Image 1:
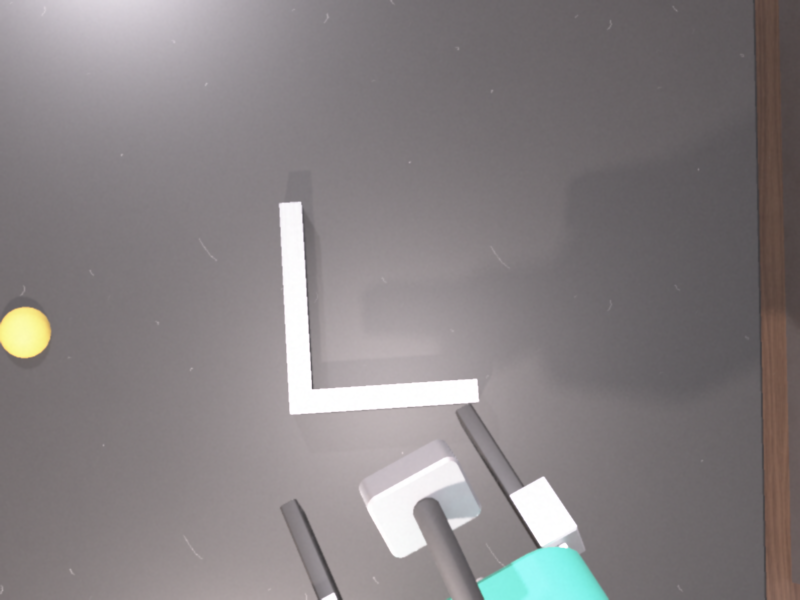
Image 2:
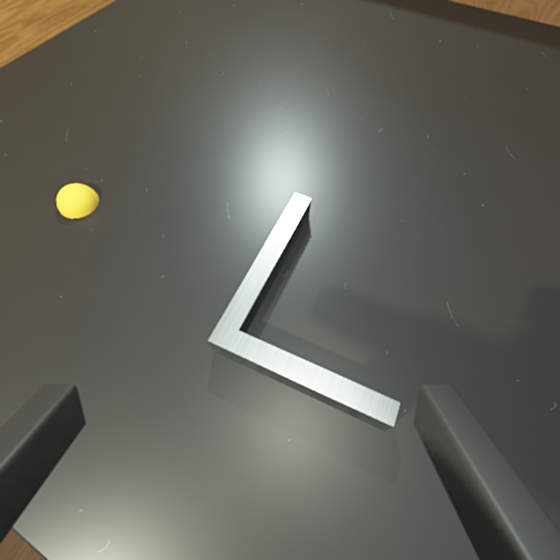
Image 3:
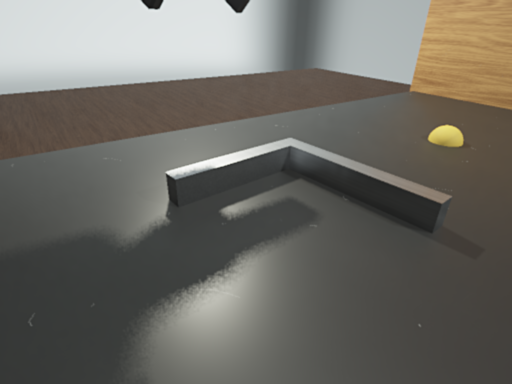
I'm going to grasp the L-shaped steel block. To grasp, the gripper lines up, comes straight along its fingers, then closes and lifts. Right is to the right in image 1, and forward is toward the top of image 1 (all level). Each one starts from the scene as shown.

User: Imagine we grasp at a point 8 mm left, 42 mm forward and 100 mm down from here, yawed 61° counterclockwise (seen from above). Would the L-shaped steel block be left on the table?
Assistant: Yes

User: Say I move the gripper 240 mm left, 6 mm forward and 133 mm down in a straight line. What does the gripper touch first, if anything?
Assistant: The table

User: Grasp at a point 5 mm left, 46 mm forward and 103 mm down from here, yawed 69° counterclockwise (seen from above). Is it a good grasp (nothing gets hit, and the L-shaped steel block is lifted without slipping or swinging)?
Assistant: No

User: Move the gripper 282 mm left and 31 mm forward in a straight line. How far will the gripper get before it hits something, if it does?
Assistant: All the way

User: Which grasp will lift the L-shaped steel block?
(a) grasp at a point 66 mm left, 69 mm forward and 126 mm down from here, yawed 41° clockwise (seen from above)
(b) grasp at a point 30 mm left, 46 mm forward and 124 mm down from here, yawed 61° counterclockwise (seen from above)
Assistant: (b)

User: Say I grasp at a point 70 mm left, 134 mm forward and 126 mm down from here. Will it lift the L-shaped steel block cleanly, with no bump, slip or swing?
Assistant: No

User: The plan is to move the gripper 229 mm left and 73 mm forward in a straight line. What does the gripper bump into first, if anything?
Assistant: Nothing

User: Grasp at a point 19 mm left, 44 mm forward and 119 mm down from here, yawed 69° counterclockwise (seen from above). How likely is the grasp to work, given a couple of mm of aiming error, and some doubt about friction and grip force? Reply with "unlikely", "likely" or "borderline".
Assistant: borderline

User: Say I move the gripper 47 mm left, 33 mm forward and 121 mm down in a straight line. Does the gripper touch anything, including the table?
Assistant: Yes.
